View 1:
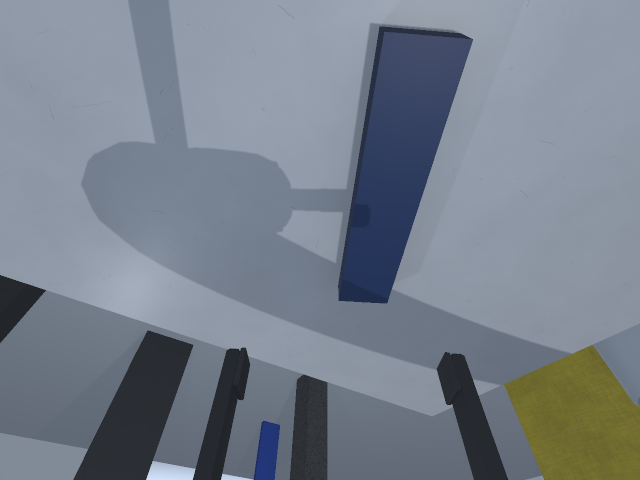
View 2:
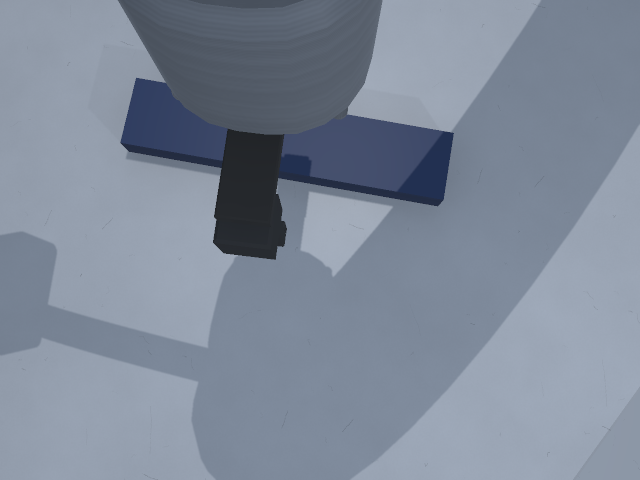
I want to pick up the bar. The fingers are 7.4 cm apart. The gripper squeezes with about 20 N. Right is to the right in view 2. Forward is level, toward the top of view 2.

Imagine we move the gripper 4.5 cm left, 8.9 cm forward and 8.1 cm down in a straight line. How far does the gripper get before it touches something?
All the way
